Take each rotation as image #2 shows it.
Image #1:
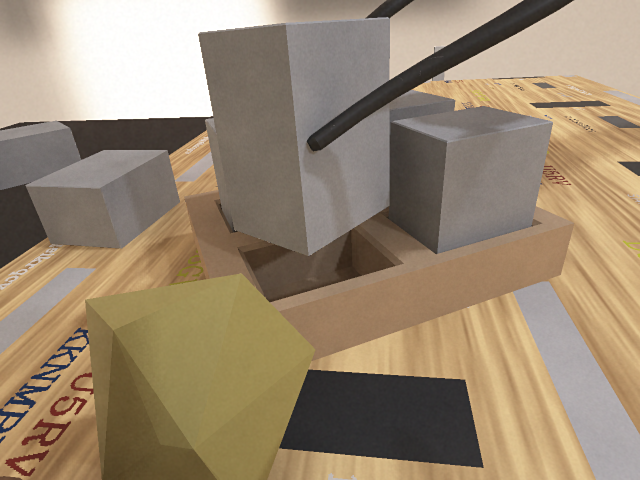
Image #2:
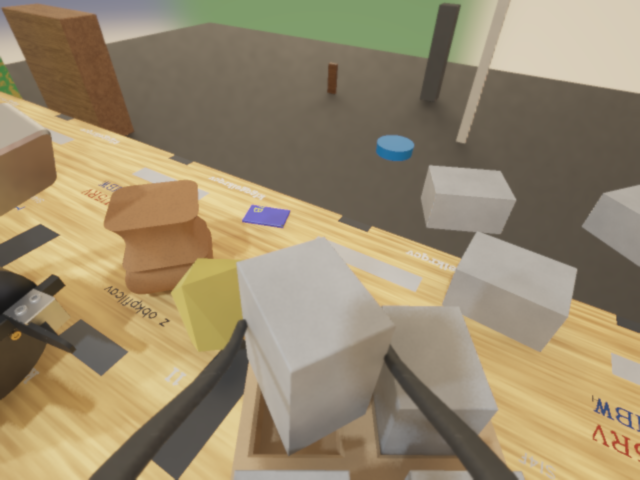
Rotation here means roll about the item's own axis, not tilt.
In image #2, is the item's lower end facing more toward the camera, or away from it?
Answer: away
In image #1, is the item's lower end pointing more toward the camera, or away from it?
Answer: away
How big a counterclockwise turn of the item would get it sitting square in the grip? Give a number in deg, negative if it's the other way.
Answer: -28
